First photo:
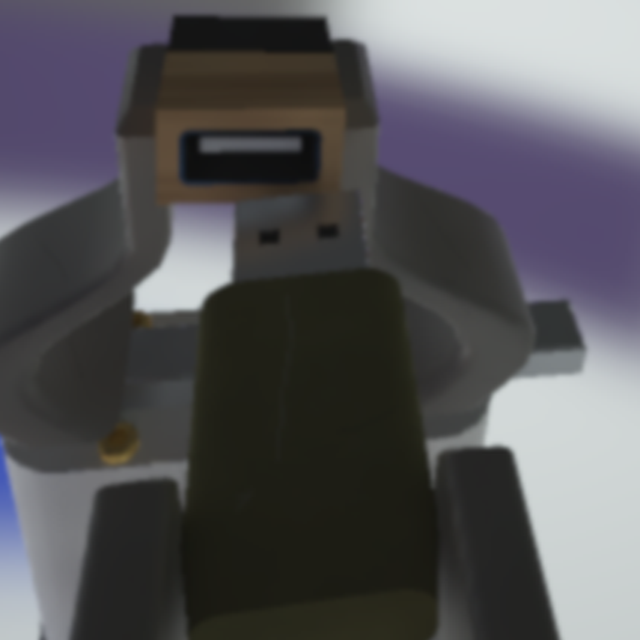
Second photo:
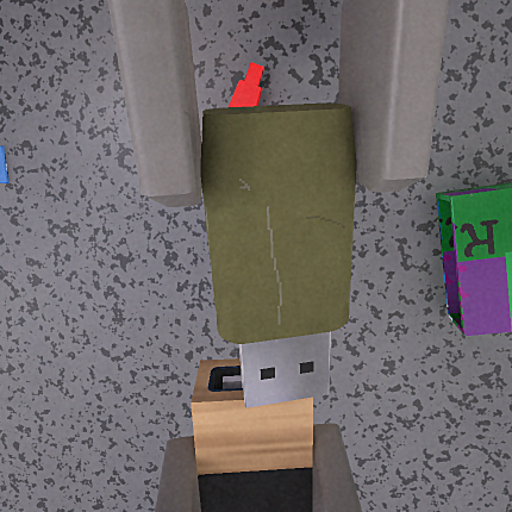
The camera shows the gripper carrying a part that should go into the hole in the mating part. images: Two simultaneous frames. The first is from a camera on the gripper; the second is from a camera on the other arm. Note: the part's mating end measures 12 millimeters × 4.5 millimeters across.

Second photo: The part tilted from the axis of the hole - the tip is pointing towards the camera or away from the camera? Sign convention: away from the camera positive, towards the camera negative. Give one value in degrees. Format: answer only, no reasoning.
7
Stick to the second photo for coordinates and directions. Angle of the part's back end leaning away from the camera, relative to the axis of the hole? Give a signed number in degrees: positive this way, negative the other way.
-7
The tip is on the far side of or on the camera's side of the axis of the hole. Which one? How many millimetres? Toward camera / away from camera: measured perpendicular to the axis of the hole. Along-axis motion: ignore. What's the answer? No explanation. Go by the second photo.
Camera's side, 5.2 mm
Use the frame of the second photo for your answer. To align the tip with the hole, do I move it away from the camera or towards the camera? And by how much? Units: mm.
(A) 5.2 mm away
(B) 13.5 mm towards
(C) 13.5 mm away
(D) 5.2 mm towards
A
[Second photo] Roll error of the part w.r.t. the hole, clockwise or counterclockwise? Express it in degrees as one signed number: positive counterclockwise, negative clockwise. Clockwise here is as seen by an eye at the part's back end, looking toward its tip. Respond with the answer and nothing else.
7
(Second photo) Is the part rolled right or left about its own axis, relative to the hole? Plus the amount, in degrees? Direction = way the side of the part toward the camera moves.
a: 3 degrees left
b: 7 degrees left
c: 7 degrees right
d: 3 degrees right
c
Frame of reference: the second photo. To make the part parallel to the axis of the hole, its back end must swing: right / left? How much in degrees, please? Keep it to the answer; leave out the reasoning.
Right, 1 degree
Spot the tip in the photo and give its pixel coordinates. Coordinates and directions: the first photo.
[299, 211]
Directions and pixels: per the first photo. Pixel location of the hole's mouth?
[250, 156]
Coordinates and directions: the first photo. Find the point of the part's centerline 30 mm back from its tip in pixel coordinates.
[310, 498]
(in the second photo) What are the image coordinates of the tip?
[285, 390]
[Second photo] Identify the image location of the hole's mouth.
[252, 376]
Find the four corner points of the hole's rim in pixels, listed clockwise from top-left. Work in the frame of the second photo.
[213, 368], [291, 364], [294, 385], [210, 390]
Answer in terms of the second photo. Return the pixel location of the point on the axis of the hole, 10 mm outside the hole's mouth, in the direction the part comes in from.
[250, 319]
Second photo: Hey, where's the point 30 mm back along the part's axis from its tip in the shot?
[279, 190]
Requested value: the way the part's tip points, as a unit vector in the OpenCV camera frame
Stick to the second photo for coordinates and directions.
[0.03, 0.92, 0.39]
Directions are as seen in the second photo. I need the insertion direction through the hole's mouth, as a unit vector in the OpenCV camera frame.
[0.02, 0.96, 0.27]
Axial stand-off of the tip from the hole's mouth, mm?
1.4 mm
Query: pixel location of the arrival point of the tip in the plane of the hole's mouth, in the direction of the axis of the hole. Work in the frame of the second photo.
[285, 398]
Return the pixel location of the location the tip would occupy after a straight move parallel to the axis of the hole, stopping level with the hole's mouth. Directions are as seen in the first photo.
[298, 203]
